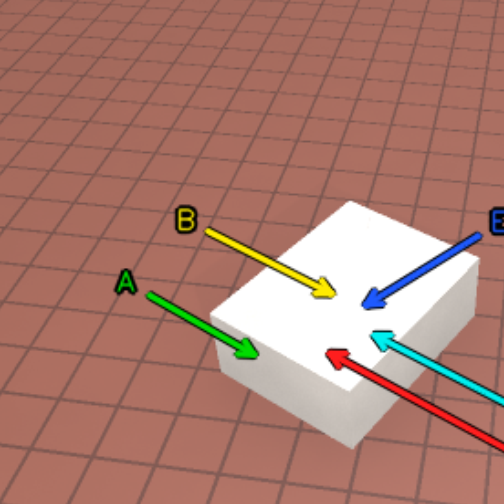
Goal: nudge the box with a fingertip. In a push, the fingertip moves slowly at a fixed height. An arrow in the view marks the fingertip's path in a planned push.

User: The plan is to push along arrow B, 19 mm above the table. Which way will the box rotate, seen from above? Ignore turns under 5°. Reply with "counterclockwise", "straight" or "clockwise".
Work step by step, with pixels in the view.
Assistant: The push goes from (207, 231) to (331, 293).
In the view, it goes mostly right.
The center of mass is at (350, 314). Projected to the push's height, it's at (350, 303).
The push's line passes through the center of mass.
Pushing right, through the center of mass, slides it with almost no turn.
Answer: straight
